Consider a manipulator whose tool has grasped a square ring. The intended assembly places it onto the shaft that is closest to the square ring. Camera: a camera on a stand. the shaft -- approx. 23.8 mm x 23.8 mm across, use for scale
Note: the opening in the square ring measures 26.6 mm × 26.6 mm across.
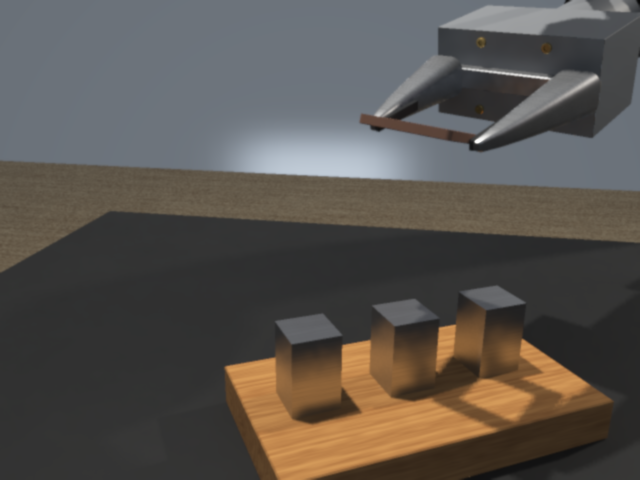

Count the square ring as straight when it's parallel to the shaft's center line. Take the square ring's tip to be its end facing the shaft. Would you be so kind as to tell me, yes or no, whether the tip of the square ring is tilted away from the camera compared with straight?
No
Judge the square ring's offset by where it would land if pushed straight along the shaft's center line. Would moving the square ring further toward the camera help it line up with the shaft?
No
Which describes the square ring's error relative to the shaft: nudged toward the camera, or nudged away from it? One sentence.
It's nudged toward the camera.
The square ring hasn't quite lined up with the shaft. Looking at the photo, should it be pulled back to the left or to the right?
It should be pulled back to the left.
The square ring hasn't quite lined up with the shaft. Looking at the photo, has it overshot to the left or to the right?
It has overshot to the right.
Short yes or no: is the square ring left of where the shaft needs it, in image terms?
No
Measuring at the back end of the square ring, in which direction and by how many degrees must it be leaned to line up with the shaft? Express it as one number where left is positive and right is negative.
+9°
